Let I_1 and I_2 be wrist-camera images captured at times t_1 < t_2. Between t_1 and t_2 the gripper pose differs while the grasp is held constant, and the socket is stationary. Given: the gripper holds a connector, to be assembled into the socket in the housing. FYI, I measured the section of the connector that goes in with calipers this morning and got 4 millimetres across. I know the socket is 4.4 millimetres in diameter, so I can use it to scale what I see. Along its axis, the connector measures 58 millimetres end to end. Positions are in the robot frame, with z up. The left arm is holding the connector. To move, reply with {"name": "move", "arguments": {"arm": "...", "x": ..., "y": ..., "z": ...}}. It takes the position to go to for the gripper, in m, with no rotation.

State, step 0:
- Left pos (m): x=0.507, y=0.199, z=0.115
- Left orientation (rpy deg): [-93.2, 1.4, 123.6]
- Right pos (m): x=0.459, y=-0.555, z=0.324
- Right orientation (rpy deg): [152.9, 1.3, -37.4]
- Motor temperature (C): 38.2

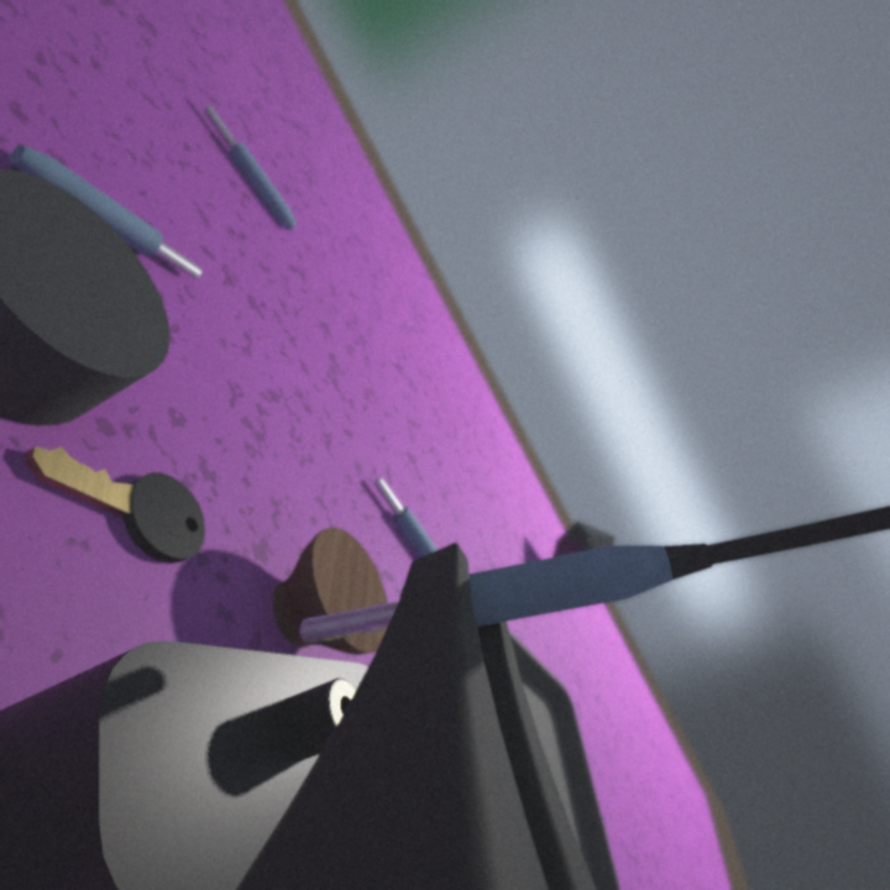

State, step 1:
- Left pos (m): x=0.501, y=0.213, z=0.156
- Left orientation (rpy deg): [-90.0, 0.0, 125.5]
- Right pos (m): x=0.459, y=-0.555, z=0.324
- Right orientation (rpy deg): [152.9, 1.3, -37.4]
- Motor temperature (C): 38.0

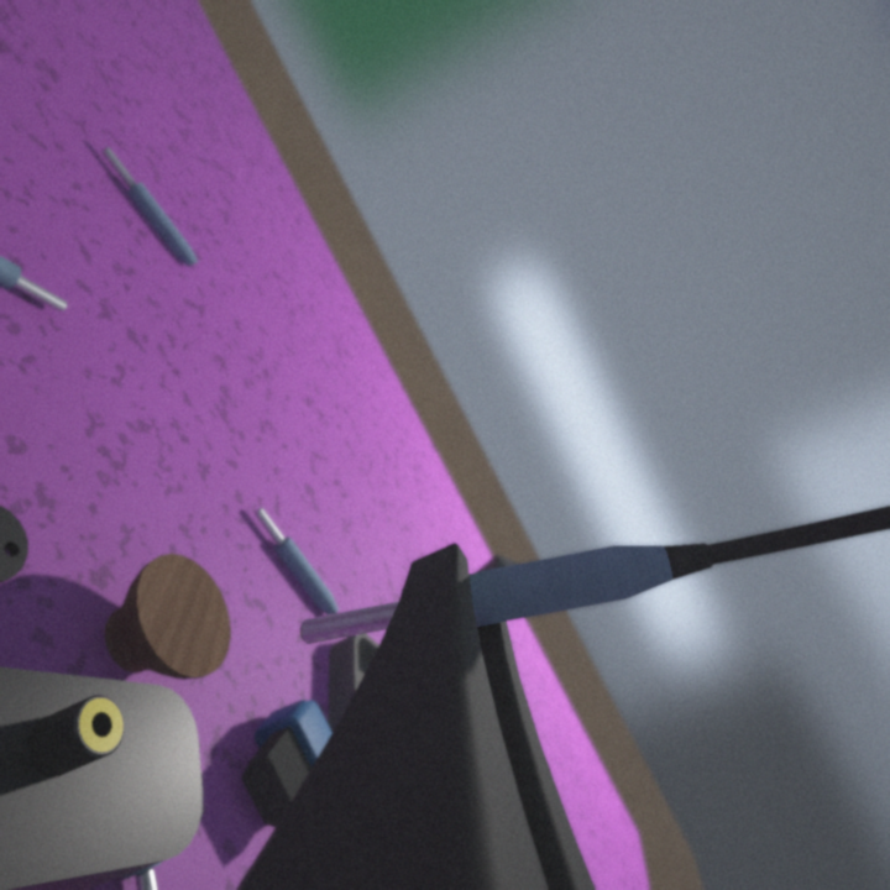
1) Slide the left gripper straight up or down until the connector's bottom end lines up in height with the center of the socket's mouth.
{"name": "move", "arguments": {"arm": "left", "x": 0.501, "y": 0.213, "z": 0.114}}
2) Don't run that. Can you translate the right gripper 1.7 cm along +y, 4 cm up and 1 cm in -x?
{"name": "move", "arguments": {"arm": "right", "x": 0.449, "y": -0.538, "z": 0.364}}
